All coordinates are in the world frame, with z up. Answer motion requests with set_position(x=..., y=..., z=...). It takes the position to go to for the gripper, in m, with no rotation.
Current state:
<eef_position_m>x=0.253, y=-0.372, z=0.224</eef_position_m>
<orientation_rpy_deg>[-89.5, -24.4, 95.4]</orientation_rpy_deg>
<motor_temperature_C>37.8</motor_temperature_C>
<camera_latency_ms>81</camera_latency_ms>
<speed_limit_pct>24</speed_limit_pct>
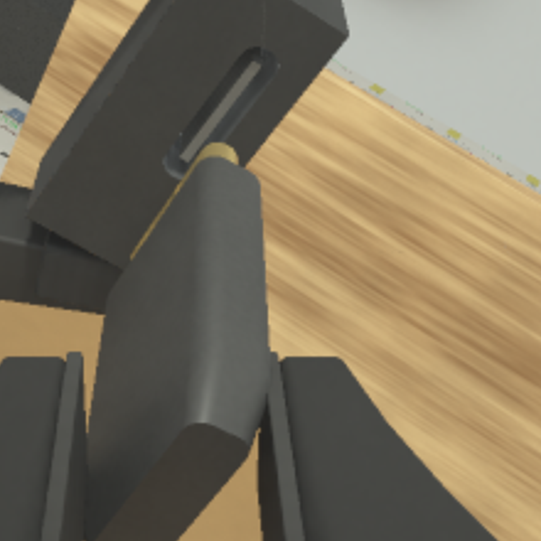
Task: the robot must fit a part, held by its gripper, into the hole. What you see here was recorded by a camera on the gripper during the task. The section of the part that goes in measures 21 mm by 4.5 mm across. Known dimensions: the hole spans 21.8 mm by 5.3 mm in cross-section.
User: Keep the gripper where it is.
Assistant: set_position(x=0.253, y=-0.372, z=0.224)
